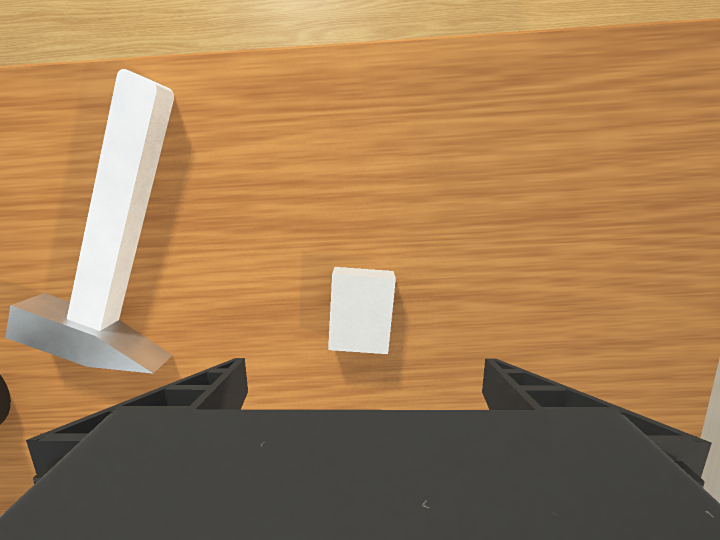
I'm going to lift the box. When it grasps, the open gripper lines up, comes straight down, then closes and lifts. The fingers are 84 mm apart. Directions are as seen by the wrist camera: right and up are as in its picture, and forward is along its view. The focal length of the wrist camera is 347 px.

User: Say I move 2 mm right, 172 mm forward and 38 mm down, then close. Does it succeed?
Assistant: No.

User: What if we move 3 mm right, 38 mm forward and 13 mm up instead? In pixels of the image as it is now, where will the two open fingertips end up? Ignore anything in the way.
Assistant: [279, 322] and [460, 322]

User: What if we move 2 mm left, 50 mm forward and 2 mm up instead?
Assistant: [274, 340] and [442, 340]

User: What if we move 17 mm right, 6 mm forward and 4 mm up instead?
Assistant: [296, 359] and [523, 359]

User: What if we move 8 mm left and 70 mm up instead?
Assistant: [225, 177] and [462, 176]
